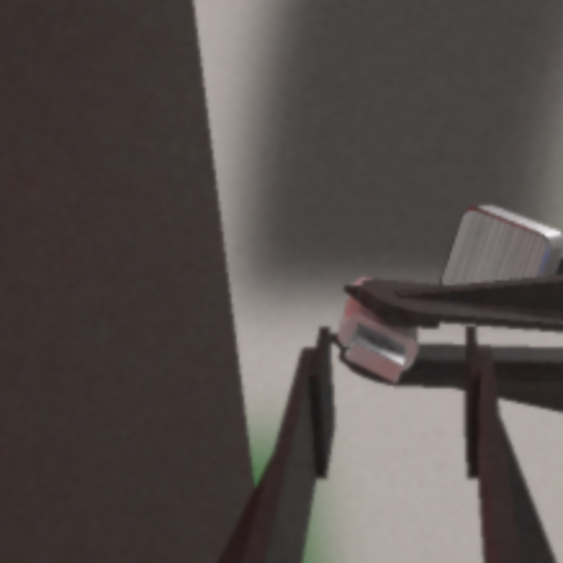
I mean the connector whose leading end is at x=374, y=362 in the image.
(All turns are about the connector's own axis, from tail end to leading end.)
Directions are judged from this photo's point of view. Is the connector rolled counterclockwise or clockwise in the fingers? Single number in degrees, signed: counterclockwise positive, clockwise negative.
-10
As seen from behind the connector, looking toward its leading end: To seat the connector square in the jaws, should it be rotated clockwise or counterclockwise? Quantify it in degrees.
clockwise, 10 degrees
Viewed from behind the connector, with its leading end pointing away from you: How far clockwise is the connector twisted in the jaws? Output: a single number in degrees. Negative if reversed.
-10
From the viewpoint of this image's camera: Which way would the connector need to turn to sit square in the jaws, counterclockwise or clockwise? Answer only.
counterclockwise
